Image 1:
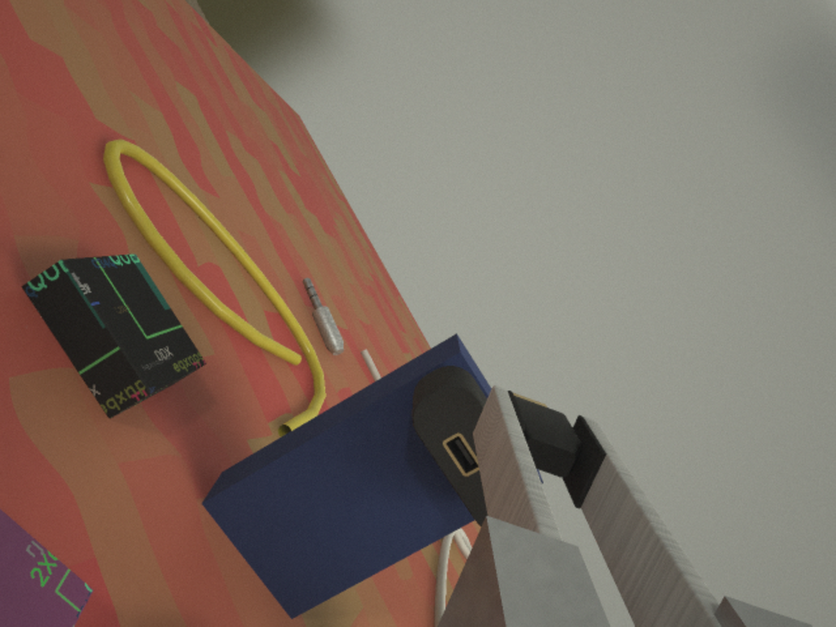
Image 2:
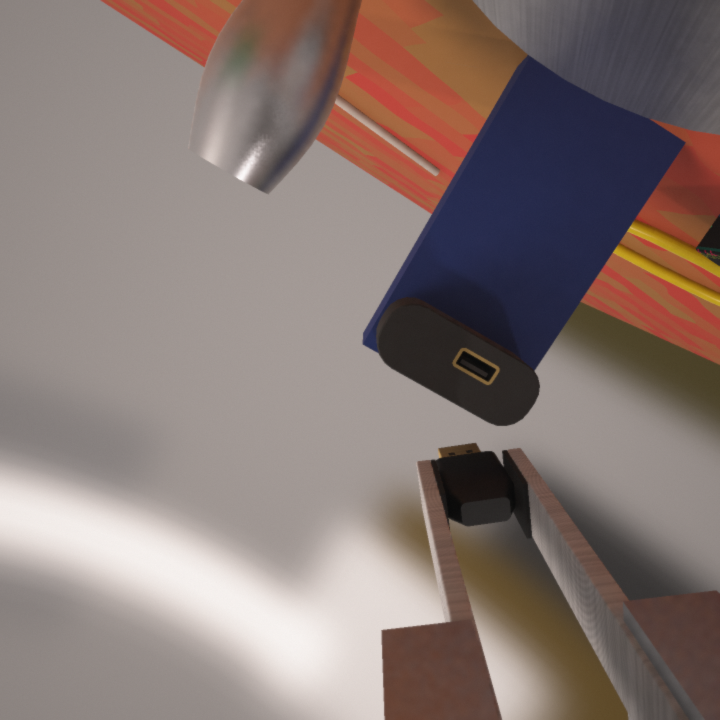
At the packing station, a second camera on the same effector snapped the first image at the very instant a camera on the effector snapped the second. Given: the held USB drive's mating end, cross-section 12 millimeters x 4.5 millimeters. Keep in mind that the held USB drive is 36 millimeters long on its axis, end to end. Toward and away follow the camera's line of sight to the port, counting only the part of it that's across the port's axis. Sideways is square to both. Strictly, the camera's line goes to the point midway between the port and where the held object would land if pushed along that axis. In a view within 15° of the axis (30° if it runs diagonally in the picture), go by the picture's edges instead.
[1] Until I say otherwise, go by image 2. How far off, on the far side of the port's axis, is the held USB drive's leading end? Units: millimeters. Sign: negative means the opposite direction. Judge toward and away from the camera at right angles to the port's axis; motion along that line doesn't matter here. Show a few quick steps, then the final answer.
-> Image 2: leading end at (457, 451), port at (476, 366)
Image 1: leading end at (524, 404), port at (462, 454)
Let g be the gap along the axis, d the offset away from image 2's camera, and s the offset to the right in image 2
s ≈ -17.9 mm
In image 2 it looks 17.2 mm out along the axis: 0.3 g + 0.94 d + 0.16 s = 17.2
In image 1 it looks -12.1 mm out along the axis: 0.47 g - 0.88 d - 0.1 s = -12.1
Solving: g = 6.5 mm, d = 19.3 mm
Answer: 19.3
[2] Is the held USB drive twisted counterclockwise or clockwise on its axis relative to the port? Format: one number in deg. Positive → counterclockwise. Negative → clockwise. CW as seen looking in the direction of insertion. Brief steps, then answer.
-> Across its leading end, its midline runs from (438, 454) to (476, 448)
Matched to the port, that would run from (441, 442) to (473, 460)
So it's rolled about 38° counterclockwise
Answer: 38
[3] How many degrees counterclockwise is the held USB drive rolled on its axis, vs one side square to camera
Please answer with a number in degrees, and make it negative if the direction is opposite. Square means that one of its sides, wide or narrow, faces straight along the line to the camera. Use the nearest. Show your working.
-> Across its leading end, its midline runs from (438, 454) to (476, 448)
Square to the camera, that would run from (440, 459) to (475, 443)
So it's rolled about 17° clockwise
Answer: -17
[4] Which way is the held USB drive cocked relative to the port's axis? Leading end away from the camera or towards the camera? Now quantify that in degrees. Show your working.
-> If it were straight, the held USB drive would be seen about 24° from end-on
It's seen about 27° from end-on
Its tail end leans 27 - 24 = 3° away from the camera, so its leading end points towards the camera
Answer: 3° towards
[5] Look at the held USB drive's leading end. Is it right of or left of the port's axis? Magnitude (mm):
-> 17.9 mm left
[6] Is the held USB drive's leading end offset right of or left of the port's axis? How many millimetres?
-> 17.9 mm left
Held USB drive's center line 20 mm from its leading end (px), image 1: (535, 431)
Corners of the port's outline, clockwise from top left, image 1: (445, 443), (458, 435), (479, 466), (465, 473)
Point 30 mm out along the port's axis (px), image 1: (469, 509)
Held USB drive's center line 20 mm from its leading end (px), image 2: (471, 481)
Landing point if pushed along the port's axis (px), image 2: (454, 443)
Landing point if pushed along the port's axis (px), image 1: (520, 395)
